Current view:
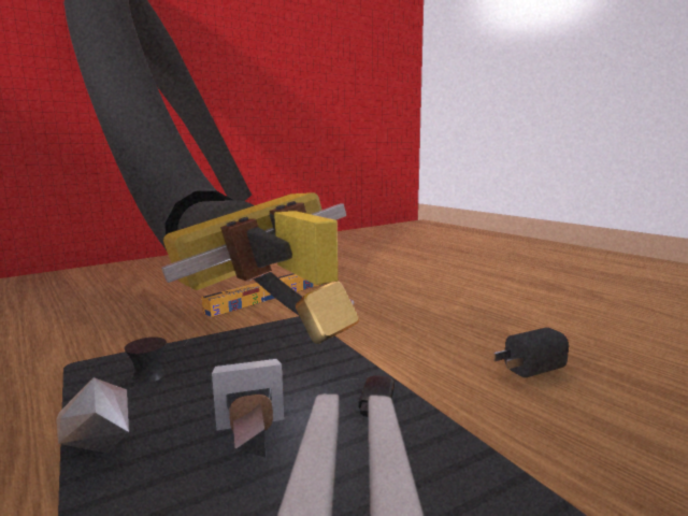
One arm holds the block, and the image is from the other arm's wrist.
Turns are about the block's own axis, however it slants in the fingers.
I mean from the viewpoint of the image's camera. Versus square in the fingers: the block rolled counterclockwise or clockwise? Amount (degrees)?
12.4° clockwise
